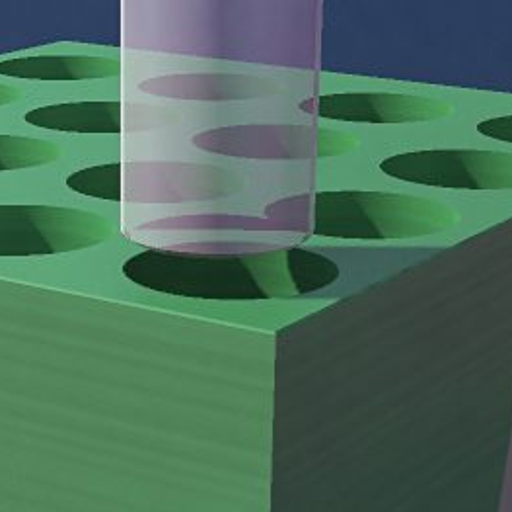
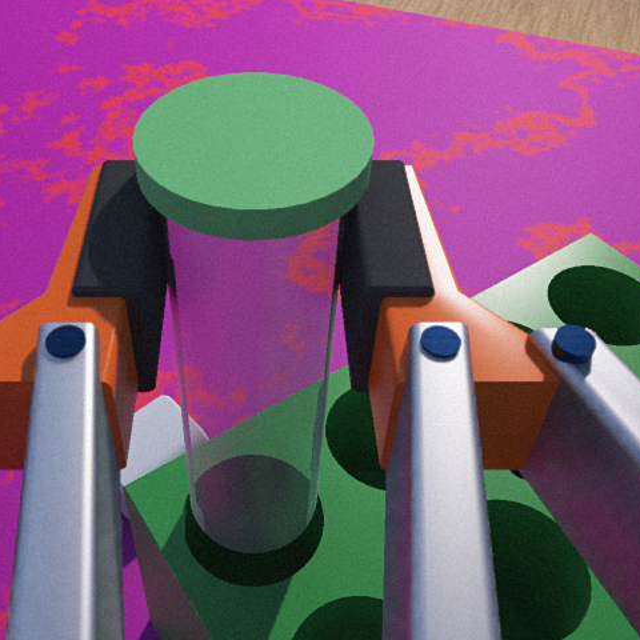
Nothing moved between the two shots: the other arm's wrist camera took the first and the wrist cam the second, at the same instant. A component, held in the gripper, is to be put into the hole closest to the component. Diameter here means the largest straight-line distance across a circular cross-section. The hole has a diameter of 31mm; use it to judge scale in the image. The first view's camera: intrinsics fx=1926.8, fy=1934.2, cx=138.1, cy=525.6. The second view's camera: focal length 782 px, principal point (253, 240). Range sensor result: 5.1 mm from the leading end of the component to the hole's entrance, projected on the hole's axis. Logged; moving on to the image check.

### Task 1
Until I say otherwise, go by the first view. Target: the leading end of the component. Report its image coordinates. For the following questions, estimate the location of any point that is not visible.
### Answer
(216, 235)
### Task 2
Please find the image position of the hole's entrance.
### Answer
(230, 268)
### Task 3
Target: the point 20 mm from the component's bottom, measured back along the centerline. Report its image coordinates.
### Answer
(219, 92)
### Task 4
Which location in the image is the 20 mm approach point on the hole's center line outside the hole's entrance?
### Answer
(233, 128)
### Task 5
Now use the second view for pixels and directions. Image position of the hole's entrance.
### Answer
(253, 516)
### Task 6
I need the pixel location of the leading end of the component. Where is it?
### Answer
(253, 494)
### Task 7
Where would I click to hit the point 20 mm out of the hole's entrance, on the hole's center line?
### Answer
(253, 465)
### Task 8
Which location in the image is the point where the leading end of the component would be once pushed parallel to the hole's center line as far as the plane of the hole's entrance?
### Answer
(253, 506)
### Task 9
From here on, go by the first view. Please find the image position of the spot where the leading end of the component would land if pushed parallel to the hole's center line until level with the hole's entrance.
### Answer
(216, 270)
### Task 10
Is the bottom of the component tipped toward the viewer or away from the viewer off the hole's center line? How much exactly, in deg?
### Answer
0°
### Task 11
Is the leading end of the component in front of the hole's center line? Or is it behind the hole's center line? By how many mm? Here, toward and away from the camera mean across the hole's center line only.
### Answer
0.9 mm in front
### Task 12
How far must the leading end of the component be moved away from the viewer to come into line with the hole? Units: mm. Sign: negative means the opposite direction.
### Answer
0.9
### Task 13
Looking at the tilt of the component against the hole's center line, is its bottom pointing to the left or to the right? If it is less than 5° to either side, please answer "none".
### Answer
none
